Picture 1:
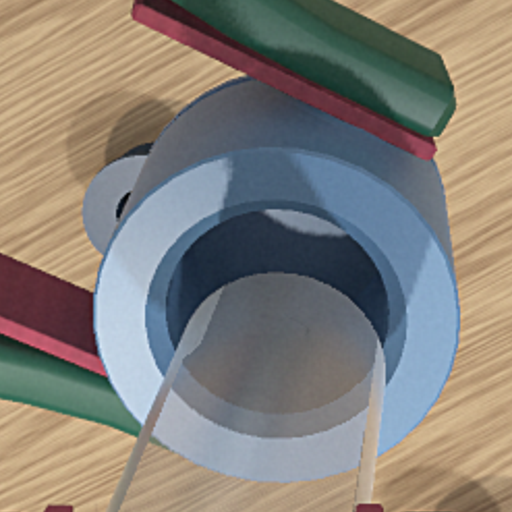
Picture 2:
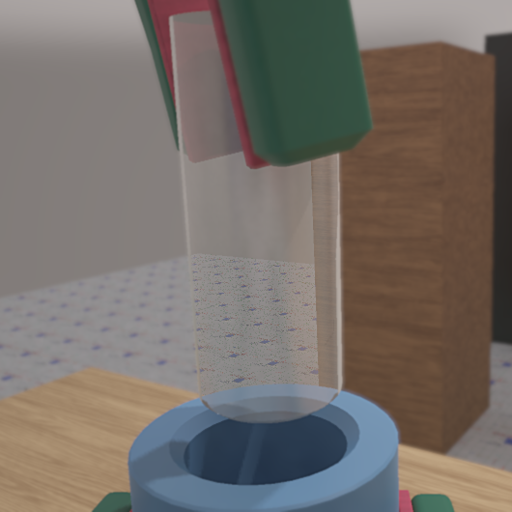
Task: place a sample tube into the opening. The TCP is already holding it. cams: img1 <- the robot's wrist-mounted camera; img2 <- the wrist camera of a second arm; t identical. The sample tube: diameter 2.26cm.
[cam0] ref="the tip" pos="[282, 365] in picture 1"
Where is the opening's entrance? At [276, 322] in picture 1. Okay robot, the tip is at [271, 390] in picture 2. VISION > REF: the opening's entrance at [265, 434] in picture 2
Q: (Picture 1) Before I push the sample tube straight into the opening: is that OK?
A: Not yet. Swing the sample tube's back end 4° right, pivoting on its tip. Move the sample tube 1 mm left and 2 mm towards the camera. Then guide it straight in.
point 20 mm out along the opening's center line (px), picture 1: [262, 417]
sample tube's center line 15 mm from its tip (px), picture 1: [262, 438]
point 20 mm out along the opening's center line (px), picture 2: [259, 312]
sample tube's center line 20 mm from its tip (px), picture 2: [265, 269]
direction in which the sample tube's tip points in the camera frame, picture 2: [0.02, 0.97, 0.25]
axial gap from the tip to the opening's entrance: 7 mm
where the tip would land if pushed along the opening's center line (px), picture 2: [273, 428]
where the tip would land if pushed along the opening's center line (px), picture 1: [286, 335]
